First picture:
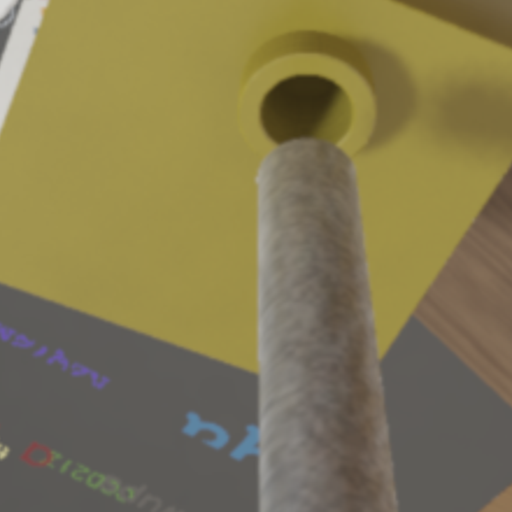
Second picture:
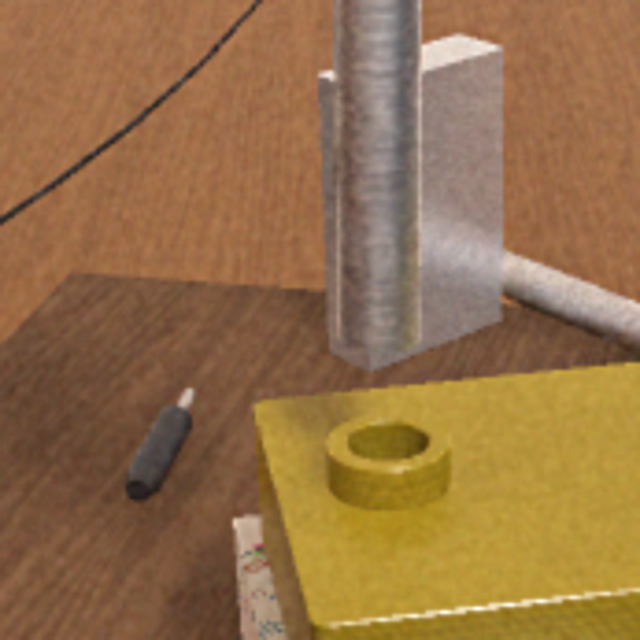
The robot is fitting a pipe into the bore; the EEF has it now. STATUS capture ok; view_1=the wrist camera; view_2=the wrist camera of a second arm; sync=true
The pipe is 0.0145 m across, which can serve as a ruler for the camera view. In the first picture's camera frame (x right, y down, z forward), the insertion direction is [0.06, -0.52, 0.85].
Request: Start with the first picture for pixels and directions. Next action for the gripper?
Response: Swing the pipe's rear end 2.8° toward the viewer, pivoting on its tip. Move the pipe 1.4 mm away from the viewer. Then push it straight in.
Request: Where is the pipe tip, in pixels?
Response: [306, 179]
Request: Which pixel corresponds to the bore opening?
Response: [306, 115]
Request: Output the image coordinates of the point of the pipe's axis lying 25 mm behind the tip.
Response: [314, 293]
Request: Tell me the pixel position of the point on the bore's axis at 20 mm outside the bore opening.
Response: [307, 184]
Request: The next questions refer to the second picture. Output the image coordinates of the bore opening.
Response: [387, 440]
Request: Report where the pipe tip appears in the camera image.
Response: [378, 337]
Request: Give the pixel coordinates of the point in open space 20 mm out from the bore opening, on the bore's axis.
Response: [385, 339]
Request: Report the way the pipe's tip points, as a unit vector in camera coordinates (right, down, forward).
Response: [0.02, 0.90, 0.43]
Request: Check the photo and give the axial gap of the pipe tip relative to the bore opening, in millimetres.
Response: 20.7
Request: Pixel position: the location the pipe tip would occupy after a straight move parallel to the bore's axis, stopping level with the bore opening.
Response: [381, 442]
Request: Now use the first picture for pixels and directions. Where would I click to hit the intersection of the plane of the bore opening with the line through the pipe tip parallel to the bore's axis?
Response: [306, 108]
